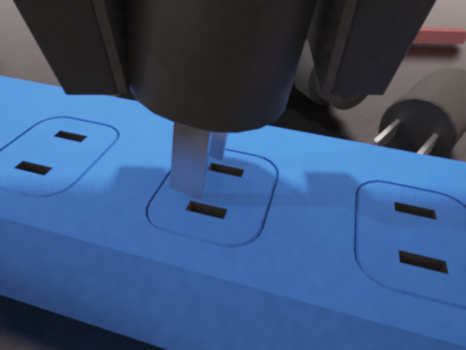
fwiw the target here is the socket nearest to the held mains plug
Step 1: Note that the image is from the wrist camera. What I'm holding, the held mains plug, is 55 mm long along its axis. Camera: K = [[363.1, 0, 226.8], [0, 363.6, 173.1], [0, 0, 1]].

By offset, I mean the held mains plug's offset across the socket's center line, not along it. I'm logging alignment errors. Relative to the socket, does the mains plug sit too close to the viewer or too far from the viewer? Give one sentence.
It sits too far from the viewer.

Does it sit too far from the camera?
Yes.

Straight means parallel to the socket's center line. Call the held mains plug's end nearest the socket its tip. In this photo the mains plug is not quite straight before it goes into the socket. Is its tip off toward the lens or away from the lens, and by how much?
Away from the lens, 3°

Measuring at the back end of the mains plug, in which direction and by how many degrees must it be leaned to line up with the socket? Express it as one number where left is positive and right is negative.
+6°

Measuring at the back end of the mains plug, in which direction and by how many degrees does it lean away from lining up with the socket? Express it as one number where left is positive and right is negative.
-6°

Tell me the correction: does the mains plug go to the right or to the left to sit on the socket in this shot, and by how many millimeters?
To the right, 3.8 millimeters

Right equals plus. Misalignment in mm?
-3.8 mm

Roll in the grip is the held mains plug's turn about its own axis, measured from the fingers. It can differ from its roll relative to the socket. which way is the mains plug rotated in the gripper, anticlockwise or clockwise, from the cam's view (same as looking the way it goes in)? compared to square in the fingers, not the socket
clockwise
